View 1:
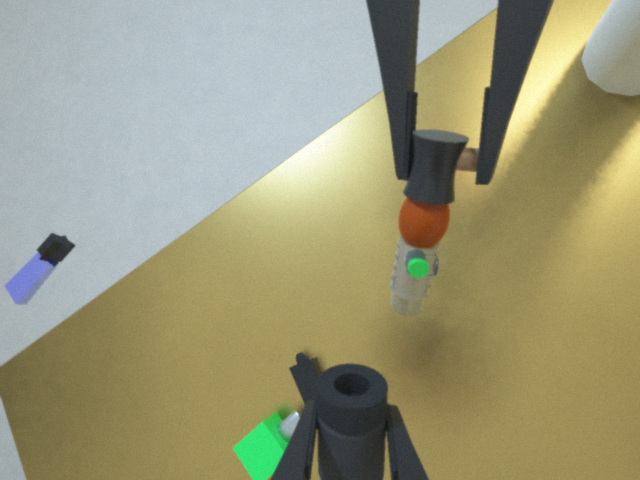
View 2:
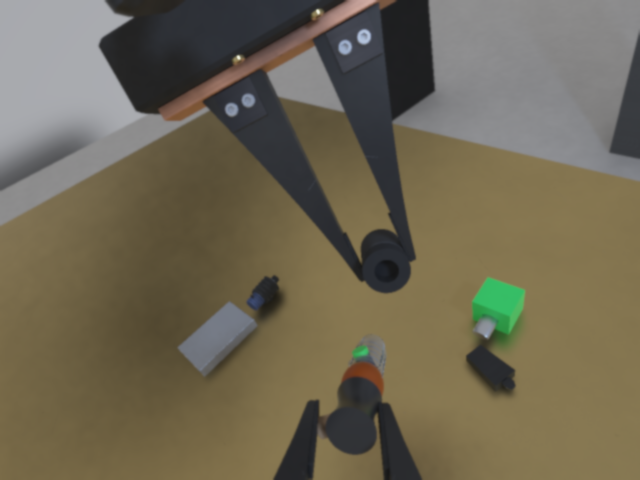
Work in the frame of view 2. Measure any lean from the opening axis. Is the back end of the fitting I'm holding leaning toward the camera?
Yes.

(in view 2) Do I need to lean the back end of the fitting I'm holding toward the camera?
No.

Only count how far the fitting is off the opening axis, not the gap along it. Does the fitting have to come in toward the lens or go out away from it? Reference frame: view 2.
in

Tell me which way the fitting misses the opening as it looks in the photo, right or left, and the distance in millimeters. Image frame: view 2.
Left, 11.0 millimeters

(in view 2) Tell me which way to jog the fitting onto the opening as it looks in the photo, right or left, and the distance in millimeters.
Right, 11.0 millimeters

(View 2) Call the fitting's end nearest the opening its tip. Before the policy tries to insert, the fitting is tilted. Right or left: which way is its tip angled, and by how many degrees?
Right, 8.0 degrees

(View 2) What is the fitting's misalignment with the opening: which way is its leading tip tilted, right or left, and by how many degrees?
Right, 8.0 degrees

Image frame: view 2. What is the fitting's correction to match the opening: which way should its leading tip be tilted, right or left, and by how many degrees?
Left, 8.0 degrees
